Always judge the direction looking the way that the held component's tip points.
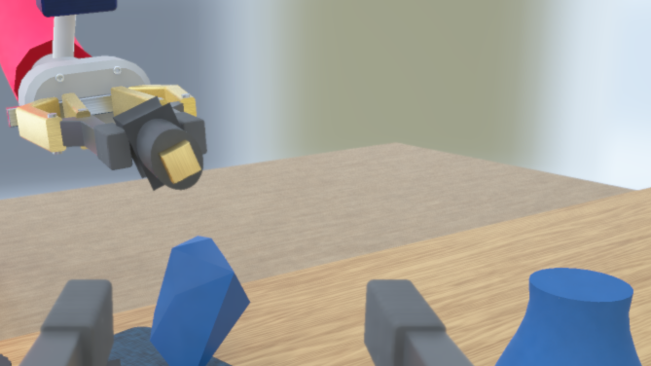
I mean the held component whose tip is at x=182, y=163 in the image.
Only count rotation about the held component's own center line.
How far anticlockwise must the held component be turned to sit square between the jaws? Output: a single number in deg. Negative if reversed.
18.4
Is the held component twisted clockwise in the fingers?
Yes
